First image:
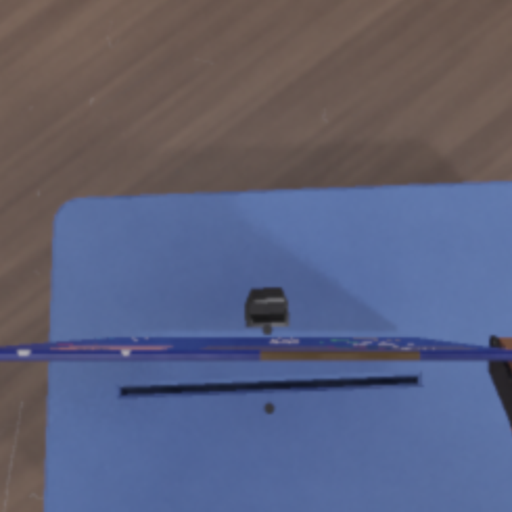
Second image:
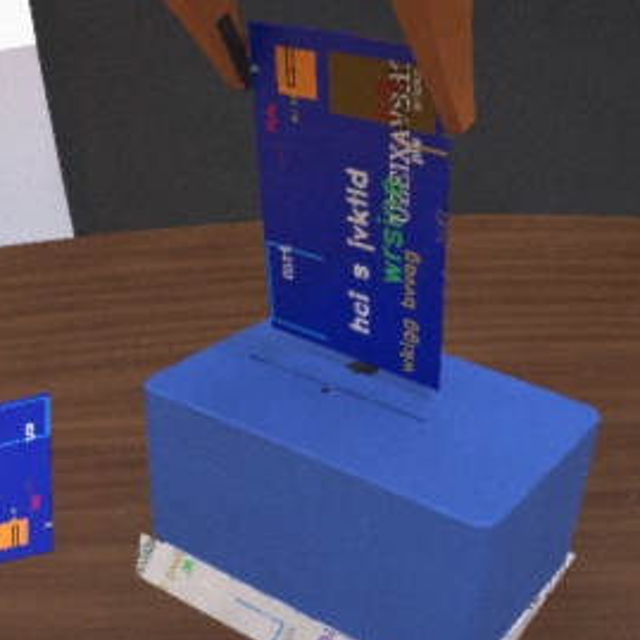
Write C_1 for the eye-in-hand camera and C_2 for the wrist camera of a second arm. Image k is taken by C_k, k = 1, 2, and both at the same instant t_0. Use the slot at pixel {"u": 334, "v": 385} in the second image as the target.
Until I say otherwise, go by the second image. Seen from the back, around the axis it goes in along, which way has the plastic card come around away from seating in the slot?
Clockwise
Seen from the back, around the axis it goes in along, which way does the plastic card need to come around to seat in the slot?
Counterclockwise
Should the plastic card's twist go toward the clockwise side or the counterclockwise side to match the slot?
counterclockwise
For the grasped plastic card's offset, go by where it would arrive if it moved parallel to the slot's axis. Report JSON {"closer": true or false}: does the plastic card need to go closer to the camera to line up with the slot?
{"closer": true}
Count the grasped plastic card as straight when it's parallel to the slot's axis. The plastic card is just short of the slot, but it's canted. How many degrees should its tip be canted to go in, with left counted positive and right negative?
+4.6°
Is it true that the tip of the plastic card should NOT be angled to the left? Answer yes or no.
no
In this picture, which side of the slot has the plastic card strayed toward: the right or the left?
It has strayed toward the right.
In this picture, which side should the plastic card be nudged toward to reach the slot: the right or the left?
It should be nudged toward the left.
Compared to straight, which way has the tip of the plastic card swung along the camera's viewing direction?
Away from the camera
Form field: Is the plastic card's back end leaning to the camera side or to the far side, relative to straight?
The back end leans 7.8° to the camera side.
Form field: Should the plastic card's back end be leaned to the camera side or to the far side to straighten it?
The back end should be leaned 7.8° to the far side.
